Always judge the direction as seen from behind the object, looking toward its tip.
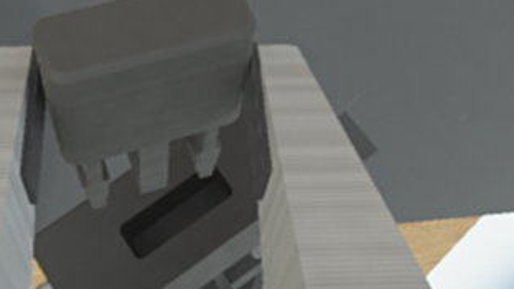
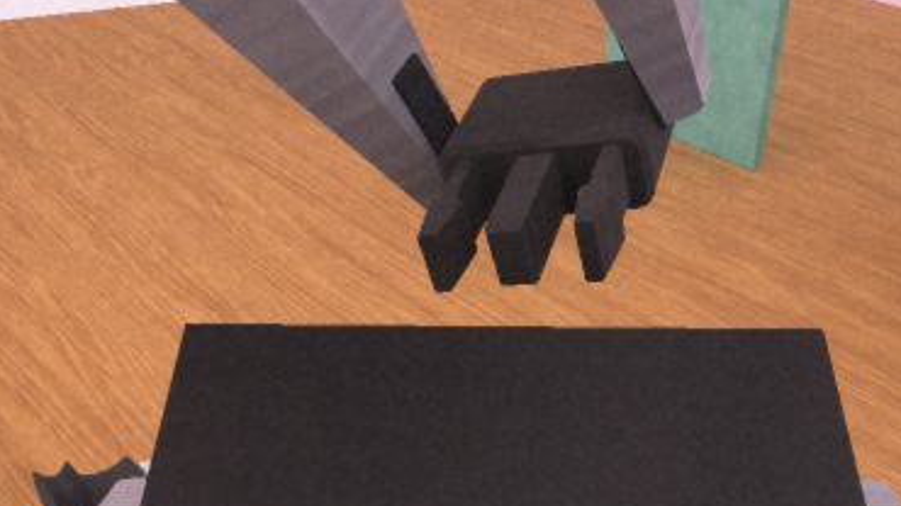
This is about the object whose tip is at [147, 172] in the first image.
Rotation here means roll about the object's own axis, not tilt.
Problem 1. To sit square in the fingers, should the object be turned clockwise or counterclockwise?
clockwise
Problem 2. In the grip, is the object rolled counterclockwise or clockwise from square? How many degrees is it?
17.0 deg counterclockwise
